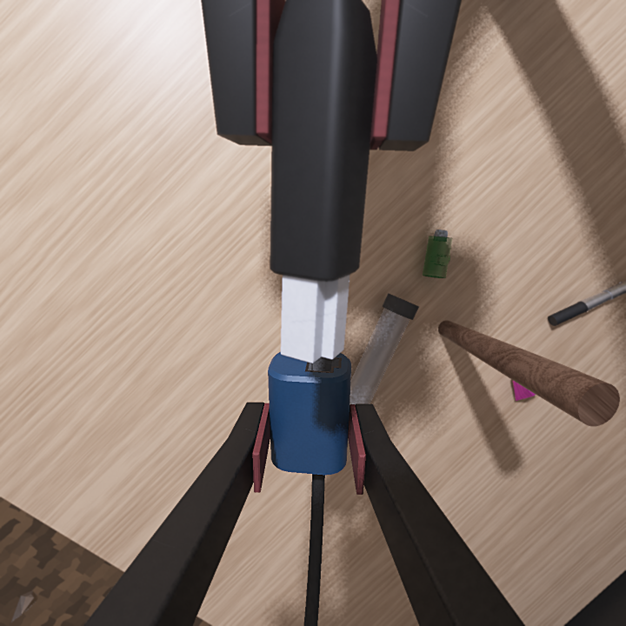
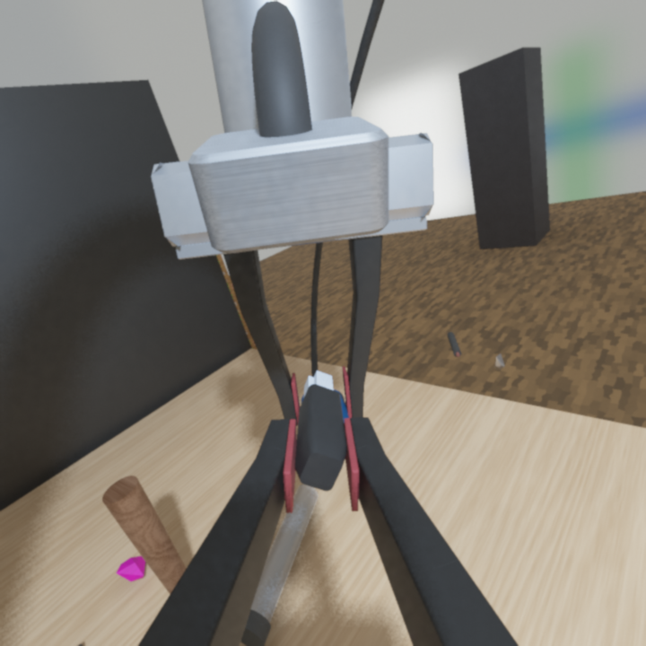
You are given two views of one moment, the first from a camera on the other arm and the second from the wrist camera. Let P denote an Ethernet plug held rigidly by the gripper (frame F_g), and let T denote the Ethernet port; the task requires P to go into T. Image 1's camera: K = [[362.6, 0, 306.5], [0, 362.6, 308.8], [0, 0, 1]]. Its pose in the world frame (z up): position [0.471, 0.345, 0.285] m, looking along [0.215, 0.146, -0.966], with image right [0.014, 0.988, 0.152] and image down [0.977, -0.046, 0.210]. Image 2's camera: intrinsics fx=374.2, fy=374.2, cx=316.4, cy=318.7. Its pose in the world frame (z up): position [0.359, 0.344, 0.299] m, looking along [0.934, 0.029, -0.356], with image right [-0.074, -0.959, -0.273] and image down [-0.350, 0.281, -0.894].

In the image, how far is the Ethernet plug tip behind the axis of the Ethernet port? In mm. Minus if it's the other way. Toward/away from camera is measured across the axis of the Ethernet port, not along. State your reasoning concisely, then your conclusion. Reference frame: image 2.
Image 2: leading end at (319, 385), Ethernet port at (320, 439)
Image 1: leading end at (311, 348), Ethernet port at (320, 361)
Let g be the gap along the axis, d the offset away from image 2's camera, and s the offset to the right in image 2
s ≈ 1.9 mm
In image 2 it looks -21.2 mm out along the axis: 0.53 g + 0.85 d - 0.01 s = -21.2
In image 1 it looks 2.5 mm out along the axis: 0.89 g + 0.46 d = 2.5
Solving: g = 23.1 mm, d = -39.4 mm
=> -39.4
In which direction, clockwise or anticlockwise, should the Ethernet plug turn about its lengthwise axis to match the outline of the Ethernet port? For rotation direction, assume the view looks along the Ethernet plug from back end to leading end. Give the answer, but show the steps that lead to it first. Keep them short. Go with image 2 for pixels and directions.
Across its leading end, its midline runs from (309, 381) to (329, 388)
Matched to the Ethernet port, that would run from (308, 385) to (329, 384)
So it's rolled about 23° clockwise
=> Anticlockwise
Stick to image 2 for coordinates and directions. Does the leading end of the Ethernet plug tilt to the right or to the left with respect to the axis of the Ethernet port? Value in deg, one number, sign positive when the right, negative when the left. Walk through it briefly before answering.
Leading end at (319, 385)
50 mm back along its center line: (320, 462)
If it were straight, that would be at (327, 457)
The difference has a component of 6.8 px to the left
At about 3.53 px/mm, that's 6.8 / 3.53 = 1.9 mm
Its back end leans asin(1.9 / 50) = 2° that way, so its leading end points to the right
=> 2
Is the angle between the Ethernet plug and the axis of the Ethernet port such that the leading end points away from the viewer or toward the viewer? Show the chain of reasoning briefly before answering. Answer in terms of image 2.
Leading end at (319, 385)
50 mm back along its center line: (320, 462)
If it were straight, that would be at (327, 457)
The difference has a component of 4.1 px away from the viewer
At about 3.1 px/mm, that's 4.1 / 3.1 = 1.3 mm
Its back end leans asin(1.3 / 50) = 1° that way, so its leading end points toward the viewer
=> Toward
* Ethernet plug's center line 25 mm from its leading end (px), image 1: (318, 213)
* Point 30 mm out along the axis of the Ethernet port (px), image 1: (322, 267)
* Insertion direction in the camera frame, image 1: [0.00, 0.94, 0.33]
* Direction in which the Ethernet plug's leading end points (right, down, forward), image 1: [-0.04, 0.95, 0.31]
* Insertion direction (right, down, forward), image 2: [-0.04, -0.24, 0.97]
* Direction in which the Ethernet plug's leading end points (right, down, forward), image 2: [0.00, -0.27, 0.96]
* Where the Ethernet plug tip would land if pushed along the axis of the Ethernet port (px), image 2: (316, 365)
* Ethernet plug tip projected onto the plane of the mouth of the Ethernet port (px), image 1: (310, 447)
